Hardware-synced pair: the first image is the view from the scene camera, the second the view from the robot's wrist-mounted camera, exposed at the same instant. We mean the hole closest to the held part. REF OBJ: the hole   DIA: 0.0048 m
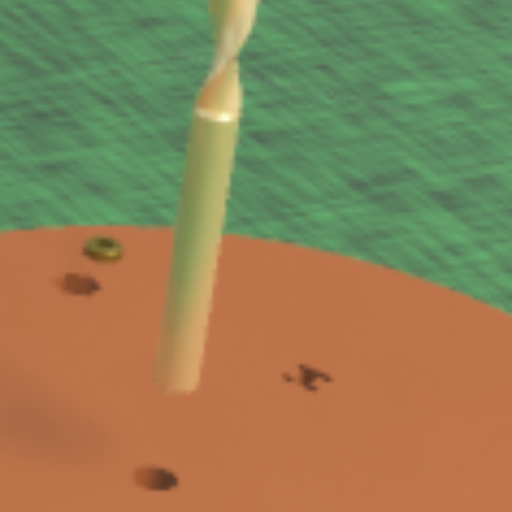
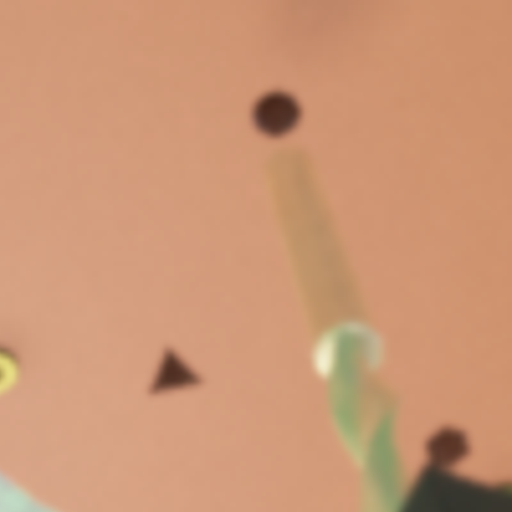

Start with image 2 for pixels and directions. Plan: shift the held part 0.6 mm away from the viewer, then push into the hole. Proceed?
Not yet. That move goes the wrong way. Move the held part 0.6 mm toward the viewer. Then guide it straight in.
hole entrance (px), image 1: [154, 478]
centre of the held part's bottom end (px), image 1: [174, 385]
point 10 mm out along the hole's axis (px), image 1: [167, 391]
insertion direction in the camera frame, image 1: [-0.07, 0.88, 0.46]
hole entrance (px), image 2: [276, 114]
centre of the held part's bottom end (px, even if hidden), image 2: [288, 168]
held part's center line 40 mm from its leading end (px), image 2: [378, 442]
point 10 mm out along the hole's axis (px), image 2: [290, 156]
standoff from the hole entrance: 11.0 mm
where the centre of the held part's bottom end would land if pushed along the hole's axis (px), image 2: [273, 120]
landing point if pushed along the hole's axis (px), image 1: [160, 481]

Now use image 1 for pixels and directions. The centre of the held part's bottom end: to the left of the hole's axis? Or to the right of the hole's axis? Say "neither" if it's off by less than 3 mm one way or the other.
neither
